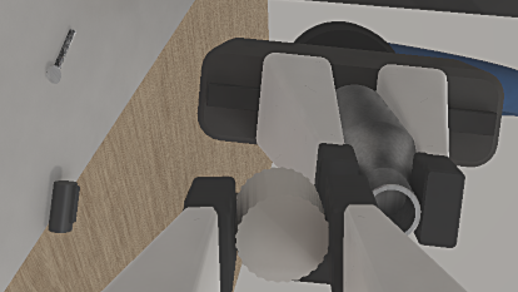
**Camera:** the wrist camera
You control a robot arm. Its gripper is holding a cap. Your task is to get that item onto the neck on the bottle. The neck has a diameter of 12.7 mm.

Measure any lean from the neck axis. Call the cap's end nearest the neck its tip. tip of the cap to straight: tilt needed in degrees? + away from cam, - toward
+7°

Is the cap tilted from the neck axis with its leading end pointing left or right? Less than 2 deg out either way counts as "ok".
left

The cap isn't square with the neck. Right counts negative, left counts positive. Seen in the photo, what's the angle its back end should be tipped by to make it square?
6°

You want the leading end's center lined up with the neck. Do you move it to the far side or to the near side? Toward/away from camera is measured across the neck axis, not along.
far side

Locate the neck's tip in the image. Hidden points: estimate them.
(391, 213)

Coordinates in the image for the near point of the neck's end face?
(387, 184)

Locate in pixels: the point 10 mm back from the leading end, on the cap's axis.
(281, 229)

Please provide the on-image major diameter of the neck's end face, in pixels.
59 px

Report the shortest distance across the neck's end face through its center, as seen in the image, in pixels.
57 px

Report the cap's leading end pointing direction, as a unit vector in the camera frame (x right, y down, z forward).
[-0.08, -0.19, 0.98]

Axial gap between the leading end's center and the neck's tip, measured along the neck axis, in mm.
1.6 mm

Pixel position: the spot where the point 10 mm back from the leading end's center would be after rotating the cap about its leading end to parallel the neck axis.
(275, 224)

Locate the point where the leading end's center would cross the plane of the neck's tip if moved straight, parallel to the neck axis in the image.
(277, 204)

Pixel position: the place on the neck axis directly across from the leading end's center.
(392, 215)
